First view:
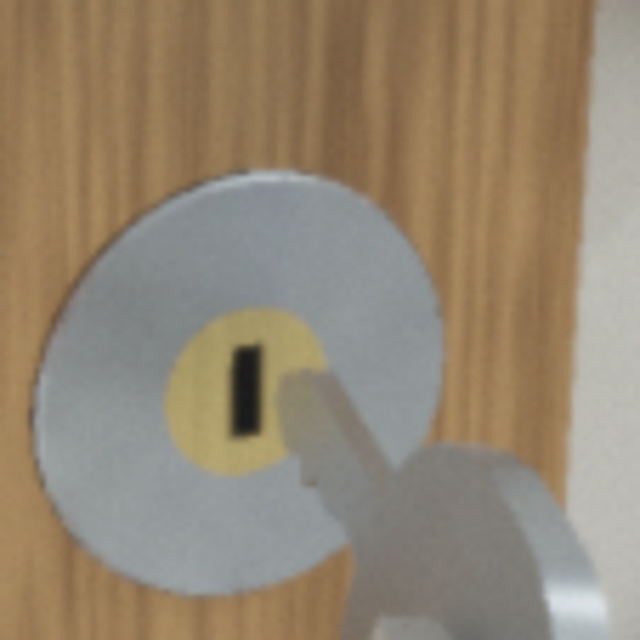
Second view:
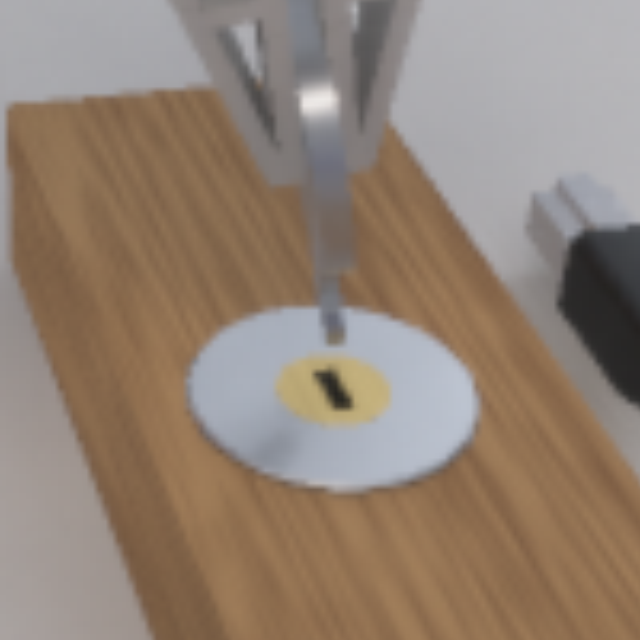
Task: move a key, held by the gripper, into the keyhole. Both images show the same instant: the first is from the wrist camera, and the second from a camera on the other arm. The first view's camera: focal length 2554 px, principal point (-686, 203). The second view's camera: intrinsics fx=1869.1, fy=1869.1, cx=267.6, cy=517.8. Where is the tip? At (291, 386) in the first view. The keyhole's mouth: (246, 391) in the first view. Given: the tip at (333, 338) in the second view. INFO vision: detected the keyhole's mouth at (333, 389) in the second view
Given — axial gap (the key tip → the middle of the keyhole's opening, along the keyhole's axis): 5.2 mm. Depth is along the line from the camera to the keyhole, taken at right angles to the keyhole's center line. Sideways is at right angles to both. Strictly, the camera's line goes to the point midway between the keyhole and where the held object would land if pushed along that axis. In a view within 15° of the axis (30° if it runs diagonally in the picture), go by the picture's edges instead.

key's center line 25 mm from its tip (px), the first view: (423, 612)
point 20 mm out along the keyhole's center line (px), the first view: (420, 496)
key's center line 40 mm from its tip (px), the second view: (303, 56)
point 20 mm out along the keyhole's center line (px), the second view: (352, 231)
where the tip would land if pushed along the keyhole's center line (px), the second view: (329, 377)
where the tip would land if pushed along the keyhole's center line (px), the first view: (249, 362)
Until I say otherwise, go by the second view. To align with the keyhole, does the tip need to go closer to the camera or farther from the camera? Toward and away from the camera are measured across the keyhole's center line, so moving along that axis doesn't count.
closer
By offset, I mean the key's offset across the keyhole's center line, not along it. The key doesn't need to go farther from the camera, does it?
No, it doesn't.
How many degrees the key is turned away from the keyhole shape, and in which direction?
8° clockwise
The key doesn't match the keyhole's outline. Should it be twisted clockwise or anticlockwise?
anticlockwise
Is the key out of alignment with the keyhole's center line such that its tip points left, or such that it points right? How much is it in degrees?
right, 8°
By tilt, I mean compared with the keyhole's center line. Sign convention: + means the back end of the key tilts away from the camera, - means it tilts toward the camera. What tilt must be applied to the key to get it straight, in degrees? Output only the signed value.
+17
